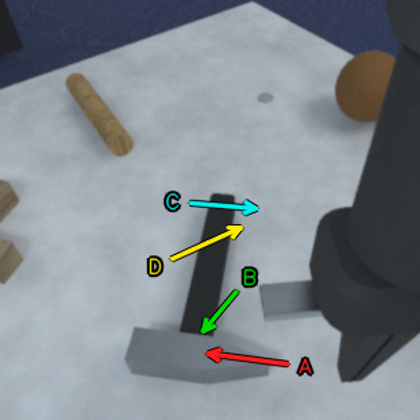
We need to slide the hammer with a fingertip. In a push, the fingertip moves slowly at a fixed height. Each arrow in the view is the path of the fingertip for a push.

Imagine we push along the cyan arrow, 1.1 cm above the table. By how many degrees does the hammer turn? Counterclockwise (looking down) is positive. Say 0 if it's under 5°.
-19

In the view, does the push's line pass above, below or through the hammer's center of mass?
Above it

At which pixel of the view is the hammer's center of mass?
(188, 347)

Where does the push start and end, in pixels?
From (190, 203) to (255, 208)
